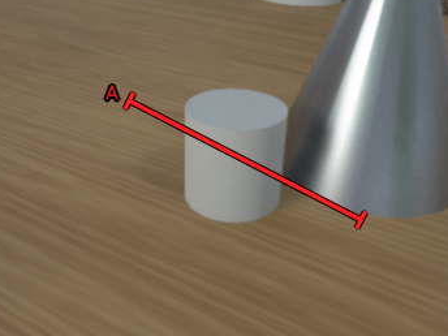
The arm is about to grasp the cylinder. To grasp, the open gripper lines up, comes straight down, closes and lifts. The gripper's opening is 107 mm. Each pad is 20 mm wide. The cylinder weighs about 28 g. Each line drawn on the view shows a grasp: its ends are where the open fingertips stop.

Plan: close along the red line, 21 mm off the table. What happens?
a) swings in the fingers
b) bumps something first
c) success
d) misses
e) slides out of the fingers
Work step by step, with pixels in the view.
Open fingertips: [129, 100] and [360, 219]
Way in: clear.
The fingers overlap it by 13 mm from their tips.
Width at the pads: 33 mm
Once gripped, the pads press on it head-on.
Weight: about 28 g
Center of mass: [234, 152], 7 mm horizontally from the middle of where it's gripped
The pads can hold that.
Answer: c
